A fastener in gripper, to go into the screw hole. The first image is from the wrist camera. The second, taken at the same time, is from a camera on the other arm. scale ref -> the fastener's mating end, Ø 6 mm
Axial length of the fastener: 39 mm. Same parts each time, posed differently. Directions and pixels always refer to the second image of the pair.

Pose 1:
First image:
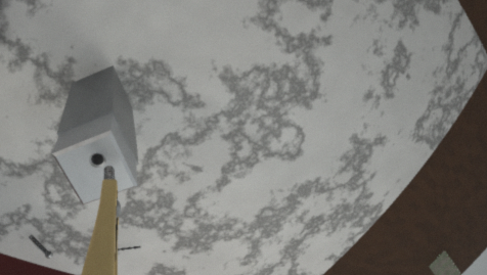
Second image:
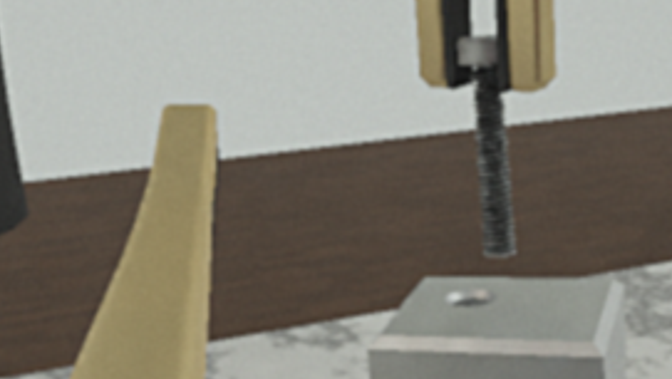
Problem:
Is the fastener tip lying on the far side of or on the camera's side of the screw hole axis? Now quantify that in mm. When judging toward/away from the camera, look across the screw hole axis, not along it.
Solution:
4.2 mm to the far side
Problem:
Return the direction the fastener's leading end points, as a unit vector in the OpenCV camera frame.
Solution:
[0.11, 0.98, 0.19]

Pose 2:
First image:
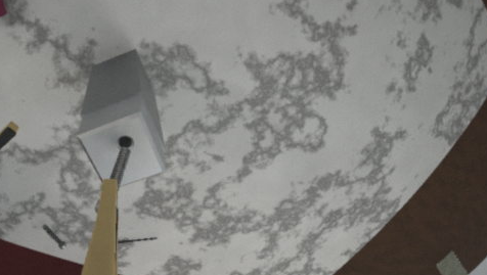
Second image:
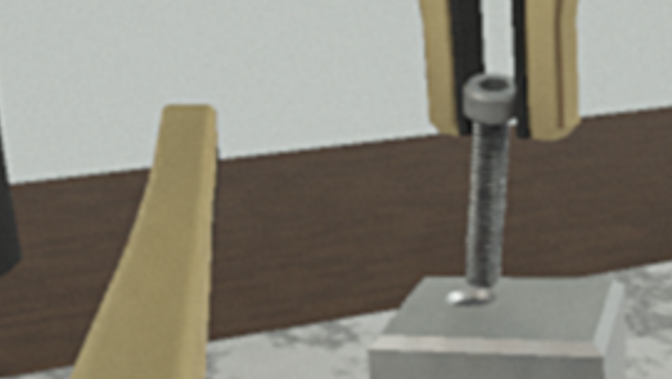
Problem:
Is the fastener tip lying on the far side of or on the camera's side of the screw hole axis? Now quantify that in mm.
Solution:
1.1 mm to the camera's side
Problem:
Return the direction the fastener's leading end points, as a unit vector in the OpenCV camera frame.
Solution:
[0.06, 0.81, 0.58]

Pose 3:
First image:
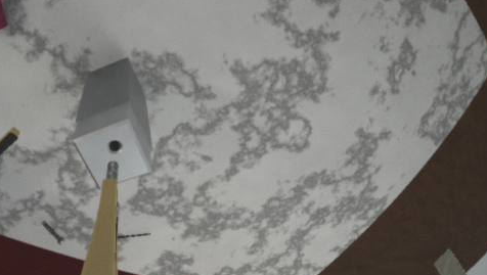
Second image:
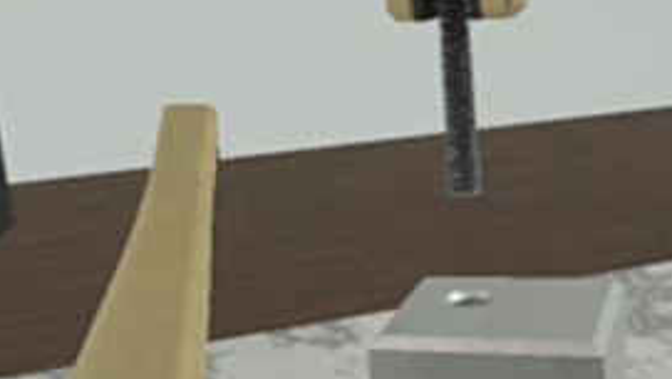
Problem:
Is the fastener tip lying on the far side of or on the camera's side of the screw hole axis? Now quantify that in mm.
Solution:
0.0 mm
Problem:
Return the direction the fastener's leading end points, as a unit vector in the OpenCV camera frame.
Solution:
[0.10, 0.96, 0.26]

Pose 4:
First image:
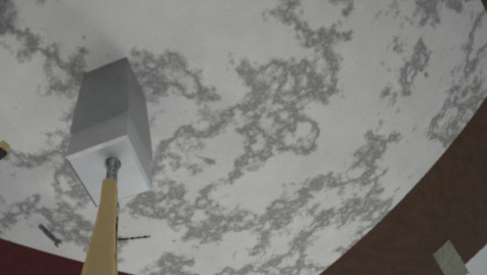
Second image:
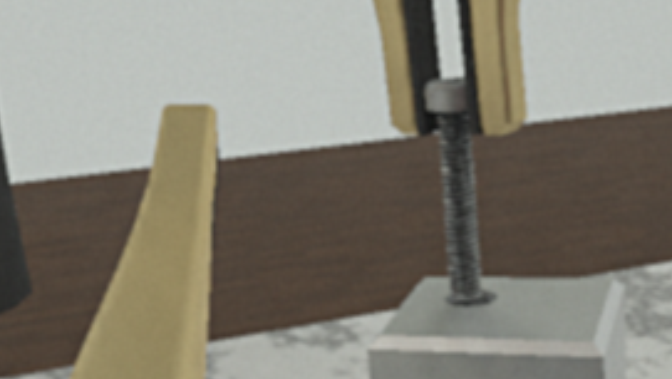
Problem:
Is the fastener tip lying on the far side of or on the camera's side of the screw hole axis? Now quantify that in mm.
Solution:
1.2 mm to the far side
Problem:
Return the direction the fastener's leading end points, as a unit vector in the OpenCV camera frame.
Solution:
[0.11, 0.96, 0.26]
